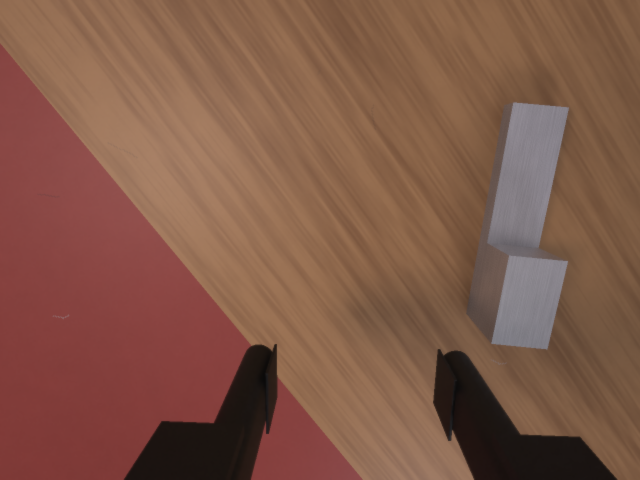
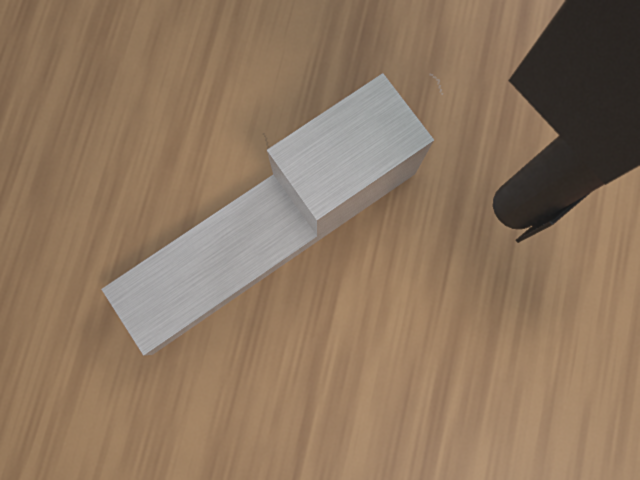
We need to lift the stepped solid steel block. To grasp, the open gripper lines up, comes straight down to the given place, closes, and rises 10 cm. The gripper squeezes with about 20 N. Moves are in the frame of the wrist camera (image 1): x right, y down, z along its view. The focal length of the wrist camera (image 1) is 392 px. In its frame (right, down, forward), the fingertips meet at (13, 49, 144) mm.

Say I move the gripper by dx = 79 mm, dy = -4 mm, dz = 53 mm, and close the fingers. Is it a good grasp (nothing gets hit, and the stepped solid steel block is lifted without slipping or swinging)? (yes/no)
yes

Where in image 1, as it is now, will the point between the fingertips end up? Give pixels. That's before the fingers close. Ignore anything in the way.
(504, 330)

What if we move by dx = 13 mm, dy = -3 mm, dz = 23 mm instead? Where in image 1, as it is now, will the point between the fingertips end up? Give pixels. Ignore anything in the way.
(381, 348)

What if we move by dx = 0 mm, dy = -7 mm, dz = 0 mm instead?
(355, 354)

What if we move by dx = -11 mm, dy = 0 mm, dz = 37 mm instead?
(324, 346)

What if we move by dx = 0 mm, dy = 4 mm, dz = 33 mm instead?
(349, 358)
